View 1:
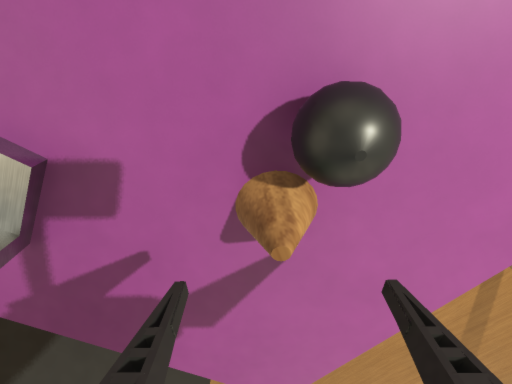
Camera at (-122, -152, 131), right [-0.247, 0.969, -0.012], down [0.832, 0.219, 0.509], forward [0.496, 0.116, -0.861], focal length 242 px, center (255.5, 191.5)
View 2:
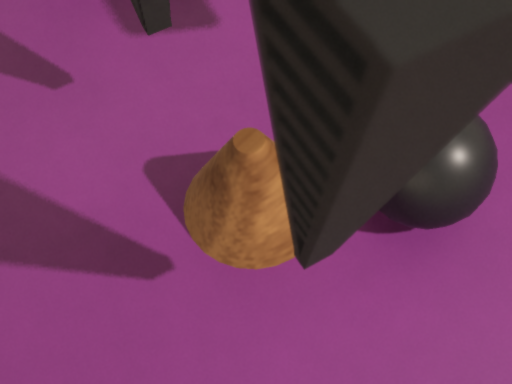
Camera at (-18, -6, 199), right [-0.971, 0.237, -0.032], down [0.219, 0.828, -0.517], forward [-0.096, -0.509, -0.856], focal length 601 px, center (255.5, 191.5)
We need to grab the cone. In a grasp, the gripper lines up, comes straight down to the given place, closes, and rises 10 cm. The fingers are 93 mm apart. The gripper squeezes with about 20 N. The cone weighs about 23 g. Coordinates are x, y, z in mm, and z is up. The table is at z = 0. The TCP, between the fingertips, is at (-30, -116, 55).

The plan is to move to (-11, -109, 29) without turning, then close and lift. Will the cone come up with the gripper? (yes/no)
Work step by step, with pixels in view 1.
Open fingertips: (205, 274) and (358, 273)
Their height above the table: 29 mm
Way in: clear.
Between the pads: nothing. They close 13 mm to the side of it.
Answer: no

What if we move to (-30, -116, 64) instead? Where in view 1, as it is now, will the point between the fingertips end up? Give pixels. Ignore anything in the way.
(285, 302)

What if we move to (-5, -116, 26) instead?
(268, 272)

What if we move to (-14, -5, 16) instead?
(423, 281)

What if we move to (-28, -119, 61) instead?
(278, 299)

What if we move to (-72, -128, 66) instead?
(289, 231)

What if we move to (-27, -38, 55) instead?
(424, 317)

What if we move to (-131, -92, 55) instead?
(473, 74)
